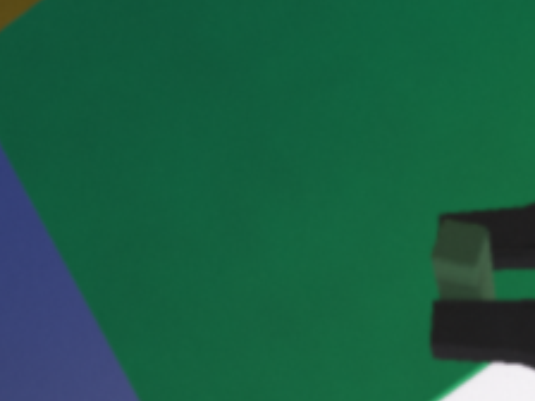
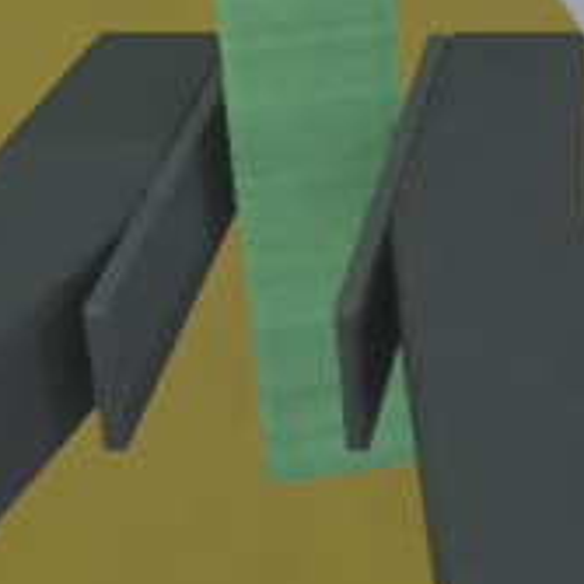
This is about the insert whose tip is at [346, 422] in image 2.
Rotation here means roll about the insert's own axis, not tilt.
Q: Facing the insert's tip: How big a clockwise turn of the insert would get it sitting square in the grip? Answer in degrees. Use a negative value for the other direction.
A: -12.9

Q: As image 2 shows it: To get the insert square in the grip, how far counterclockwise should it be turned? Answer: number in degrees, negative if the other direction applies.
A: -12.9

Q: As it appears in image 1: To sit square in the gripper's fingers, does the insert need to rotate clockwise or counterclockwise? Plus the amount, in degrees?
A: 12.9° counterclockwise

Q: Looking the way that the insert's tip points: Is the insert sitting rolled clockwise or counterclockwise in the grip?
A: Counterclockwise
